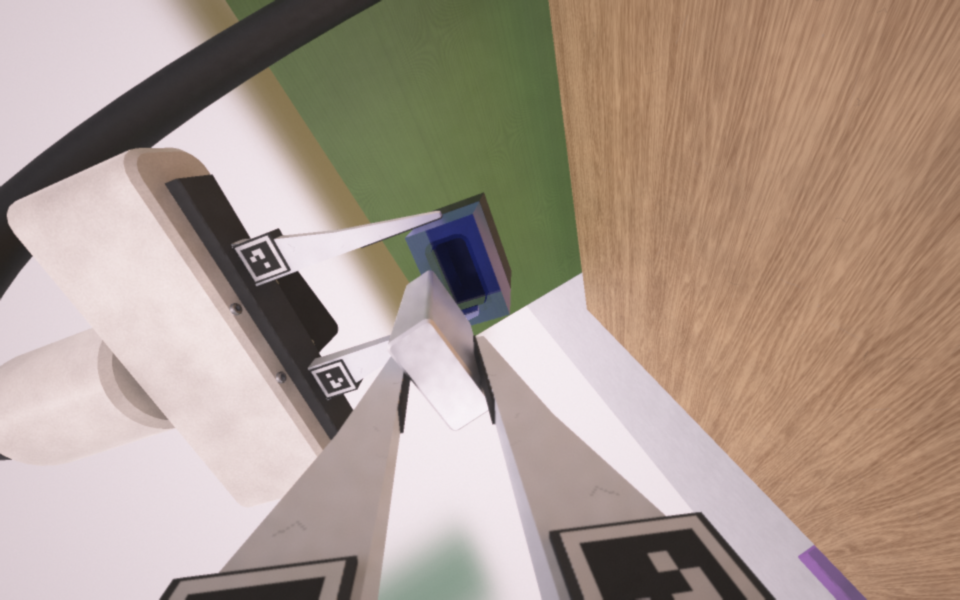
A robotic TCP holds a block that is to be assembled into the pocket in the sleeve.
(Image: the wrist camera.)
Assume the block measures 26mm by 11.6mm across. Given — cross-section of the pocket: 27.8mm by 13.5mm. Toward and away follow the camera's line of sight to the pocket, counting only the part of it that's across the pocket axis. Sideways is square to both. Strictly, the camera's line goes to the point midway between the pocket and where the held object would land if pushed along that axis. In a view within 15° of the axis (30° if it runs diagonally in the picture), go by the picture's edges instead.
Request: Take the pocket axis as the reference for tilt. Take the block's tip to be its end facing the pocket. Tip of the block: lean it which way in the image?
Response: Right
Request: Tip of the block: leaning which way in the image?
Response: Left
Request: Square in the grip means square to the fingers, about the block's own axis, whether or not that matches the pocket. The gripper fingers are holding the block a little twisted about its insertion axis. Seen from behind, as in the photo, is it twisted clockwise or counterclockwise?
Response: Counterclockwise
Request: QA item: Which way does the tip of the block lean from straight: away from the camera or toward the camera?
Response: The tip leans 13° away from the camera.
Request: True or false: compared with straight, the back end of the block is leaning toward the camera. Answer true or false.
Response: true
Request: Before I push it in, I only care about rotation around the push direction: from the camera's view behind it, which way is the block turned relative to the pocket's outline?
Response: Counterclockwise
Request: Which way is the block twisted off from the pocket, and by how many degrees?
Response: Counterclockwise, 13°
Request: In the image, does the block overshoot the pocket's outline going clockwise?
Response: No.
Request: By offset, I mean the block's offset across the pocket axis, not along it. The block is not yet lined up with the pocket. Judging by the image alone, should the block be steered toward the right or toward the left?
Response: Toward the right
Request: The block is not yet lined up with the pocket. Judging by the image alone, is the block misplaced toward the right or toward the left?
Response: Toward the left
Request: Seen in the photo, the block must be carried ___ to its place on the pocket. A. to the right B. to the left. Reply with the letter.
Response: A
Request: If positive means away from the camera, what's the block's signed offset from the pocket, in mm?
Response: +9.3 mm
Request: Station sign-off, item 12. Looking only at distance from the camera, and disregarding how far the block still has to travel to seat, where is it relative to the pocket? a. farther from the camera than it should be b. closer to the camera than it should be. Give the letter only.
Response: a
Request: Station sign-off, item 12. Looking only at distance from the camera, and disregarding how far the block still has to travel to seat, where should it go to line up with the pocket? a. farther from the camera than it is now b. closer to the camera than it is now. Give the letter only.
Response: b
